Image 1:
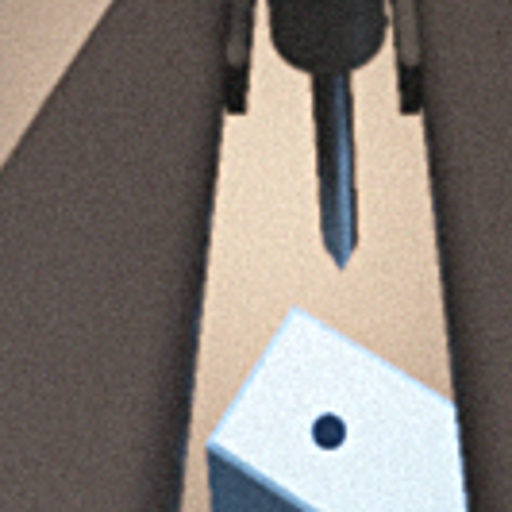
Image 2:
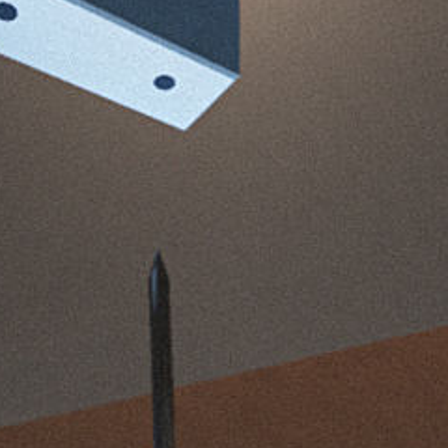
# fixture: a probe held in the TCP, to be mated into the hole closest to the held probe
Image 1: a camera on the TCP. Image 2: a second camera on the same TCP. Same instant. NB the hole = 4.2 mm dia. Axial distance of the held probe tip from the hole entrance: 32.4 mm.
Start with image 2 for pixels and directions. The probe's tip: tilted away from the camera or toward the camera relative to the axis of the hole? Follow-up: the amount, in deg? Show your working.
Tip at (157, 250)
30 mm back along its center line: (163, 415)
If it were straight, that would be at (152, 410)
The difference has a component of 6.2 px away from the camera
At about 1.85 px/mm, that's 6.2 / 1.85 = 3.4 mm
Its back end leans asin(3.4 / 30) = 7° that way, so its tip points toward the camera
=> 7° toward

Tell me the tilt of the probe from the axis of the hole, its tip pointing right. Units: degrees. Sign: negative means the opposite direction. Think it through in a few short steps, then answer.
Tip at (157, 250)
30 mm back along its center line: (163, 415)
If it were straight, that would be at (152, 410)
The difference has a component of 11.0 px right
At about 5.93 px/mm, that's 11.0 / 5.93 = 1.9 mm
Its back end leans asin(1.9 / 30) = 4° that way, so its tip points left
=> -4

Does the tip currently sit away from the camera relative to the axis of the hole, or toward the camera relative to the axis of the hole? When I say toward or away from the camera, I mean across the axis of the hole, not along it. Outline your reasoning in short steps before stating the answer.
Image 2: tip at (157, 250), hole at (164, 82)
Image 1: tip at (341, 268), hole at (329, 431)
Let g be the gap along the axis, d the offset away from image 2's camera, and s the offset to the right in image 2
s ≈ -0.3 mm
In image 2 it looks 27.8 mm out along the axis: 0.76 g + 0.65 d = 27.8
In image 1 it looks 14.9 mm out along the axis: 0.32 g + 0.95 d - 0.05 s = 14.9
Solving: g = 32.6 mm, d = 4.7 mm
=> Away
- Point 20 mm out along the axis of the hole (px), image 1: (334, 363)
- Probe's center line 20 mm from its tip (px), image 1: (335, 153)
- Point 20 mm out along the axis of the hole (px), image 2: (161, 175)
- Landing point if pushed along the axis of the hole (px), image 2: (162, 100)
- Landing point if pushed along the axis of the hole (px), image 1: (332, 388)
